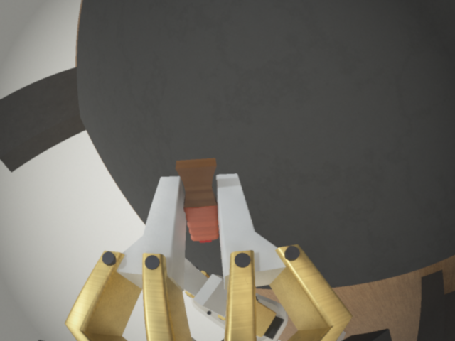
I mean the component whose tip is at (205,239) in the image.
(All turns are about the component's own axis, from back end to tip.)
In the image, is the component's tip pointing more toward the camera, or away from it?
Away

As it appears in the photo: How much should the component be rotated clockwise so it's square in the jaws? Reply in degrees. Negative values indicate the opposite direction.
2.4
